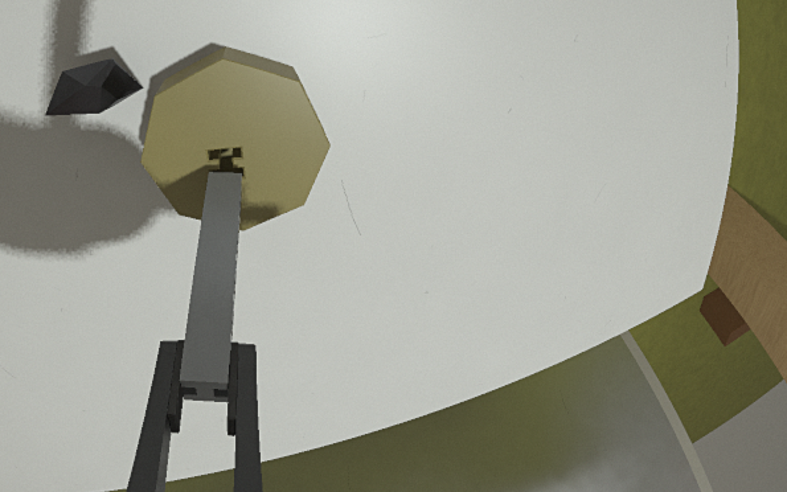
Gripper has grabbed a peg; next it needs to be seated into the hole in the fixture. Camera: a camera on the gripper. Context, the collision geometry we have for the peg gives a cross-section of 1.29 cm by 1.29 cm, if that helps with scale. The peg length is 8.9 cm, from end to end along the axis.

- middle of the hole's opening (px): (225, 164)
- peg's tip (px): (225, 184)
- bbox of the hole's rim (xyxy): [208, 148, 243, 179]
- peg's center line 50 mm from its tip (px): (215, 282)
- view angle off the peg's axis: 39°
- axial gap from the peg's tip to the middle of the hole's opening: 5.2 mm
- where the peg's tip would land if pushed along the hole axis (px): (226, 179)
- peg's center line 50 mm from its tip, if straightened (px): (219, 261)

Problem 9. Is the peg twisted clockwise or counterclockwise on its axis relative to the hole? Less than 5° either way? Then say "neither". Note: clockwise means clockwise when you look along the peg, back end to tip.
clockwise

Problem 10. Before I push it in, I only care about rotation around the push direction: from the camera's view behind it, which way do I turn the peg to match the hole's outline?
Counterclockwise

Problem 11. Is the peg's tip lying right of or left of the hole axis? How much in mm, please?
right, 0.6 mm

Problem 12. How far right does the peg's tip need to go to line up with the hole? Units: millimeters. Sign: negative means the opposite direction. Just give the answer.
-0.6

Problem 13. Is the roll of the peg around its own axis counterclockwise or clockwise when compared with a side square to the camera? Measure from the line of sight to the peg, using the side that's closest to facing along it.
counterclockwise

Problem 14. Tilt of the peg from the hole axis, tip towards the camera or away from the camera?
towards

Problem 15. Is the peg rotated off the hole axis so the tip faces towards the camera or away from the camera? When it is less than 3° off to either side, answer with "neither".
towards

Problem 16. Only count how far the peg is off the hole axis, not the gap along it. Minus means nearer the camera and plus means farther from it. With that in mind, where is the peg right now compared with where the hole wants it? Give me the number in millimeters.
+6.6 mm

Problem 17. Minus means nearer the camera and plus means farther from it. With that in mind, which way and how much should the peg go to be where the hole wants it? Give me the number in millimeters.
-6.6 mm
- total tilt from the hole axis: 11°
